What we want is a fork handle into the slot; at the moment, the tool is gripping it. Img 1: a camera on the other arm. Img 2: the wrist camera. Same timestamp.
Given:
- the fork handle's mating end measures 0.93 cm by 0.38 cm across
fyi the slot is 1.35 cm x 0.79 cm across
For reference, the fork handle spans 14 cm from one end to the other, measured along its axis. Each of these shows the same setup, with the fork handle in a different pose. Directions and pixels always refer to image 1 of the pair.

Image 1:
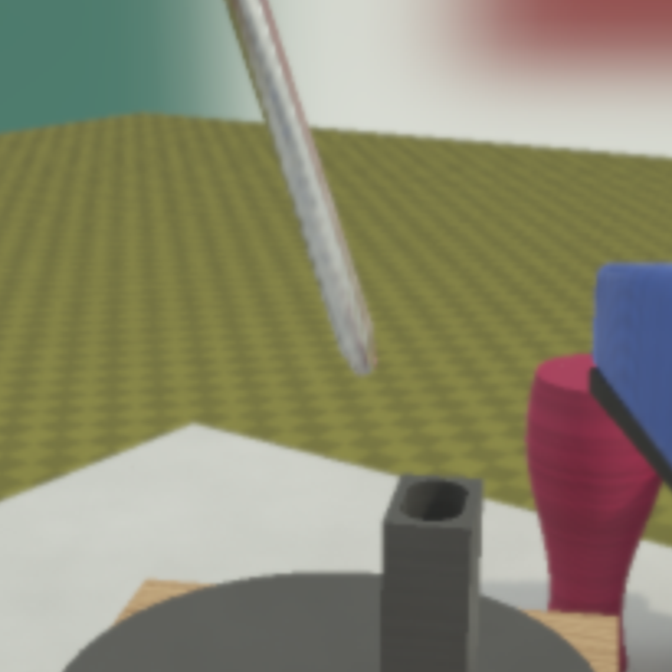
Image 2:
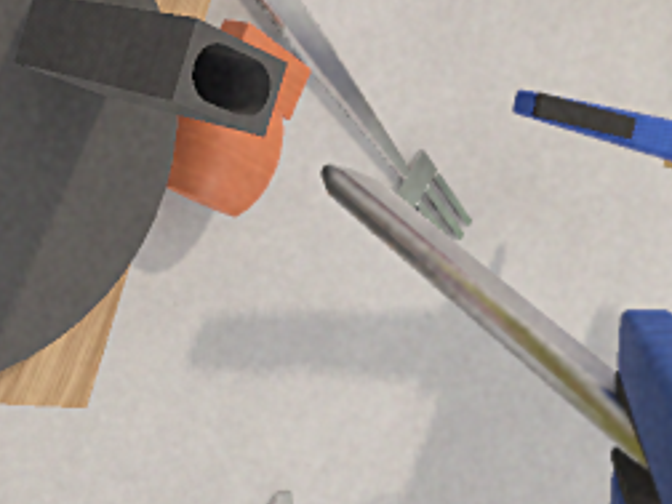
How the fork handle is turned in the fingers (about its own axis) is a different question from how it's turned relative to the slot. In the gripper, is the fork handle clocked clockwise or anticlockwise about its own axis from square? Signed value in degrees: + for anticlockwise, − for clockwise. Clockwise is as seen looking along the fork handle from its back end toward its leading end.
-18
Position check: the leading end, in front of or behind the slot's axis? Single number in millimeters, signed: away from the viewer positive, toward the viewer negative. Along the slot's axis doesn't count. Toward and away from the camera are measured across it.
-3.9
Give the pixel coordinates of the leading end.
(366, 368)

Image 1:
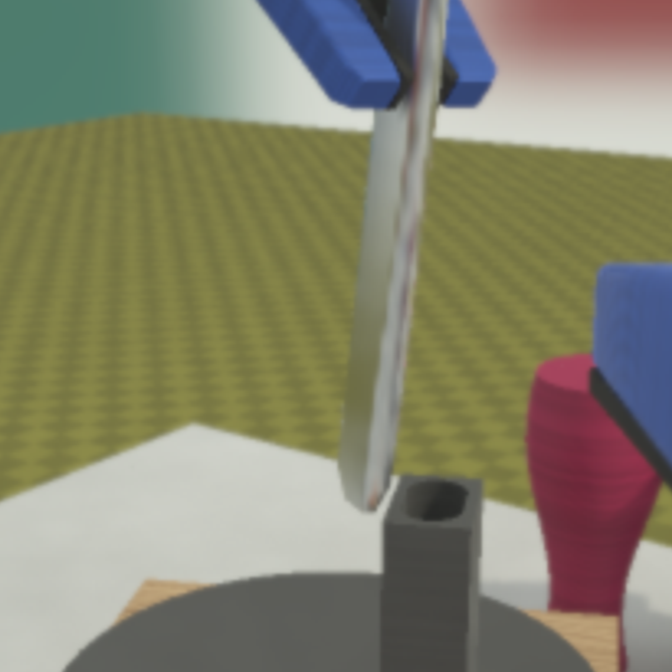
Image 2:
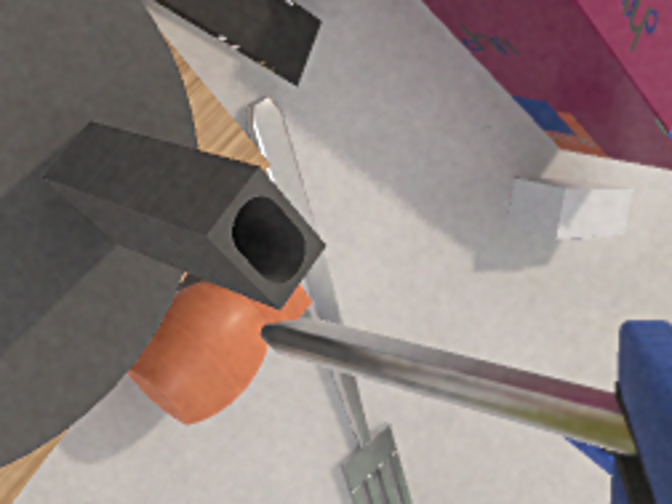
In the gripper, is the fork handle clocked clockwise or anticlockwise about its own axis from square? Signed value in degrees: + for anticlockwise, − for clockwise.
-7
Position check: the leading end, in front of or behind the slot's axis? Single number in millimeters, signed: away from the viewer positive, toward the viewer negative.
-6.6
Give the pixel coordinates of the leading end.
(360, 504)

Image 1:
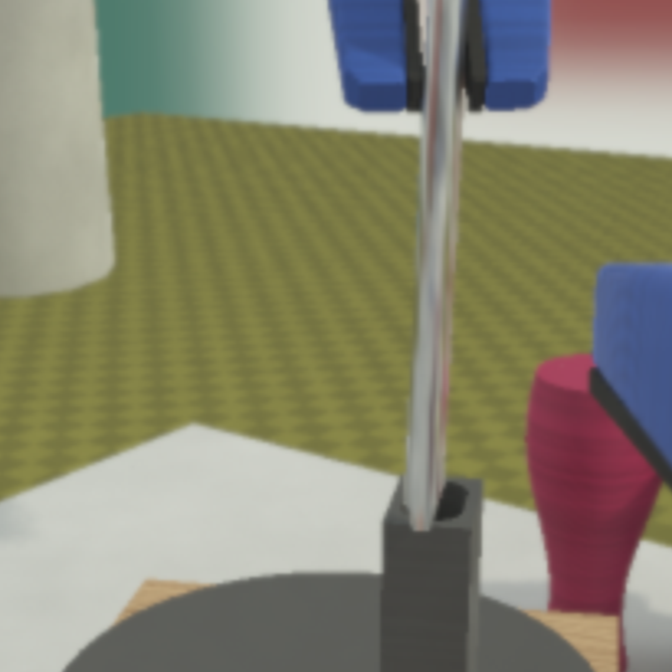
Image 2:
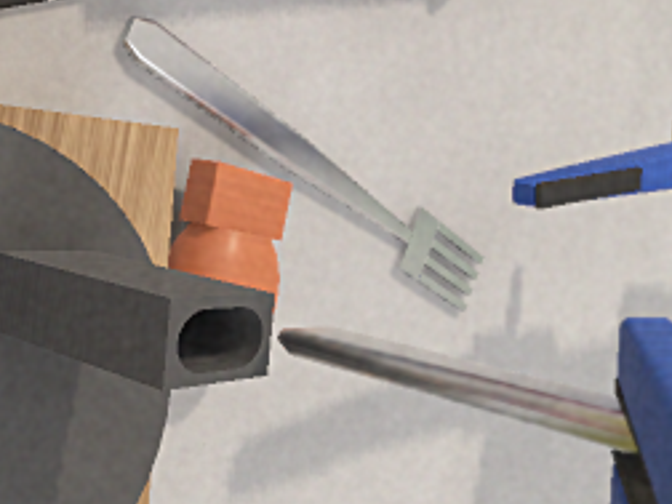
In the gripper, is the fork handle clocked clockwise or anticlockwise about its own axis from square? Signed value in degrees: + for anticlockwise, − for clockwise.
-13
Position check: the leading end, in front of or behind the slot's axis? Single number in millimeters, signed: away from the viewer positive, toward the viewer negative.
-10.9
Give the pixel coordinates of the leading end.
(422, 523)

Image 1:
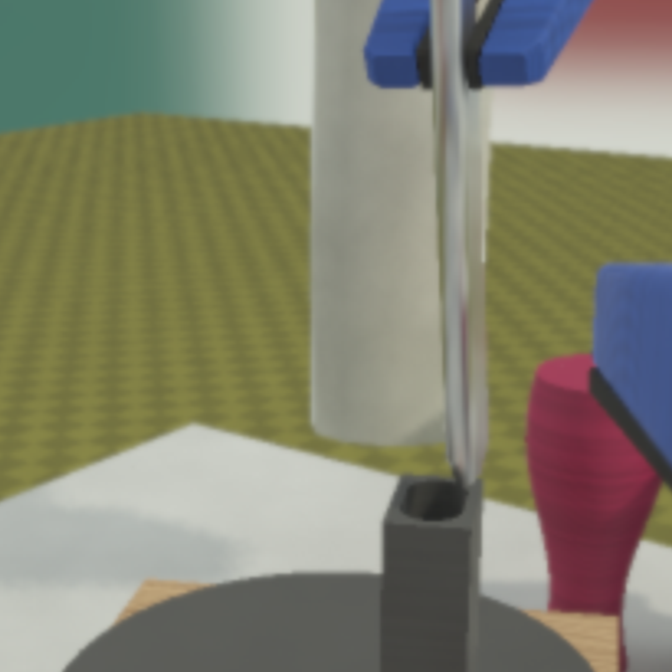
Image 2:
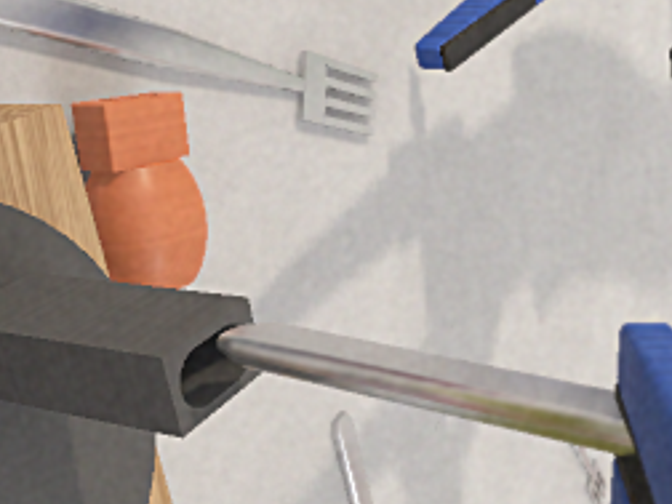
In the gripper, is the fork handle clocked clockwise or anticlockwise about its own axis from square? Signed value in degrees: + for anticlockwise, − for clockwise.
0
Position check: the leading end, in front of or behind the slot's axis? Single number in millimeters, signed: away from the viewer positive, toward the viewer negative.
-0.5
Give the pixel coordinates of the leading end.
(468, 477)

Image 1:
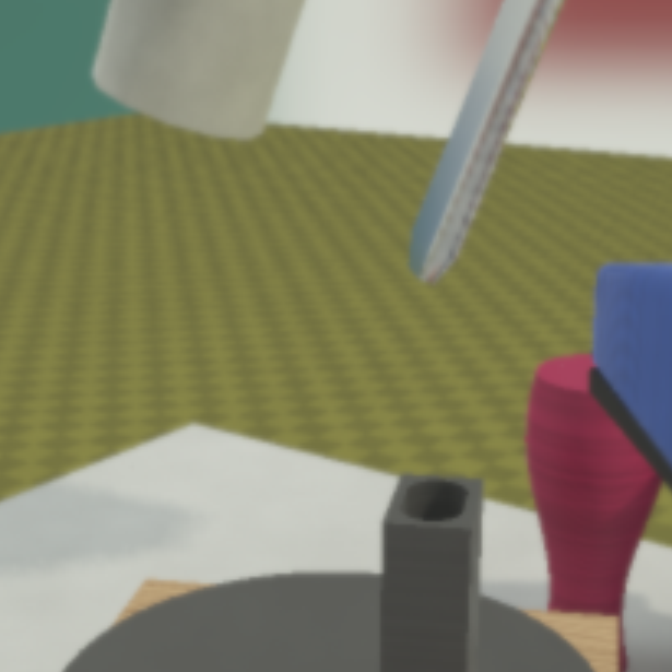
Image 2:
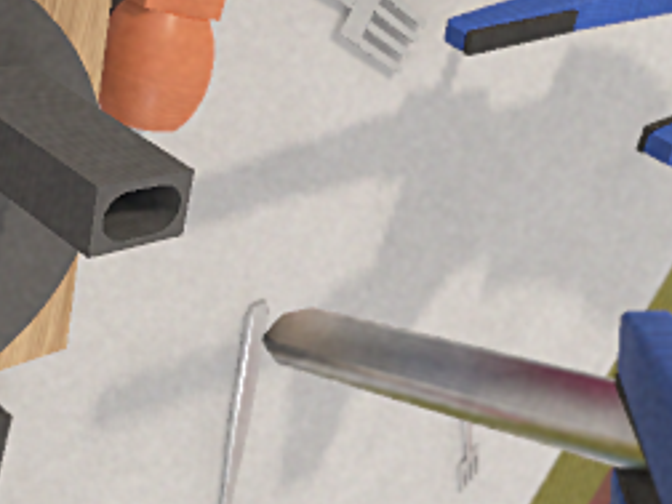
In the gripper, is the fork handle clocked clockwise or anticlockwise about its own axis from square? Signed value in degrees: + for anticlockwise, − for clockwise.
28
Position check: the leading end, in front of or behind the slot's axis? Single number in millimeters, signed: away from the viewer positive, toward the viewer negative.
1.4
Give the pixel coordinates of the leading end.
(421, 274)

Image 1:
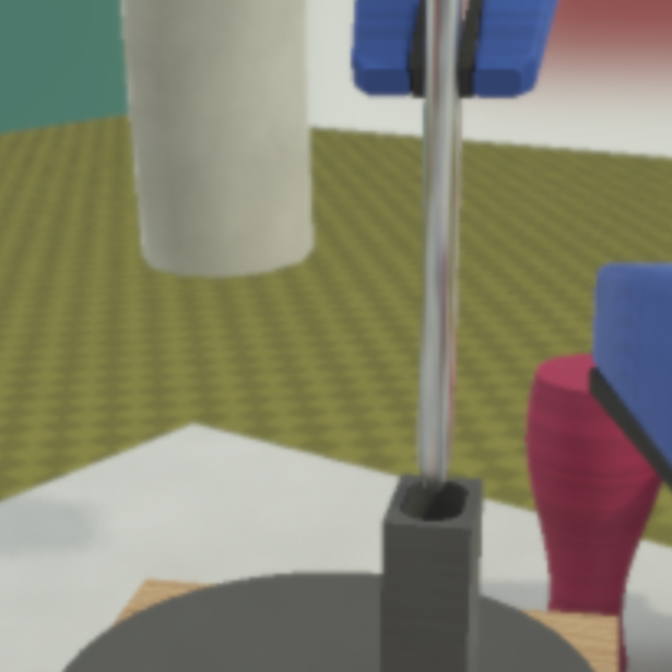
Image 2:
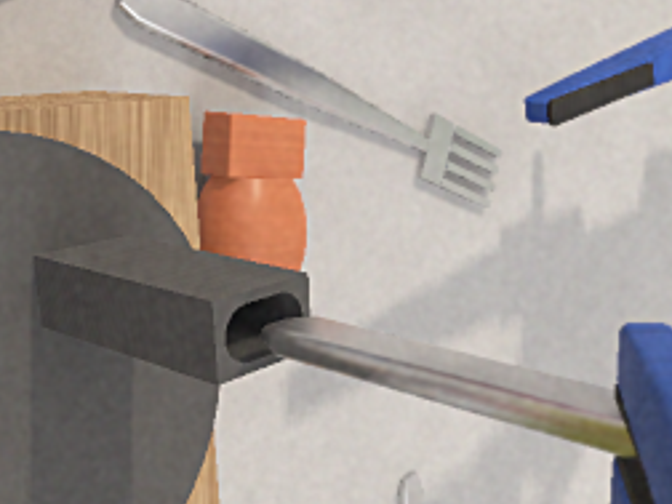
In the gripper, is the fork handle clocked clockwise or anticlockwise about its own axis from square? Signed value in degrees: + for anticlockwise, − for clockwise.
0
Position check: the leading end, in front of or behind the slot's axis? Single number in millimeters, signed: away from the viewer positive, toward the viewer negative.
0.0
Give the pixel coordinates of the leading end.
(434, 484)
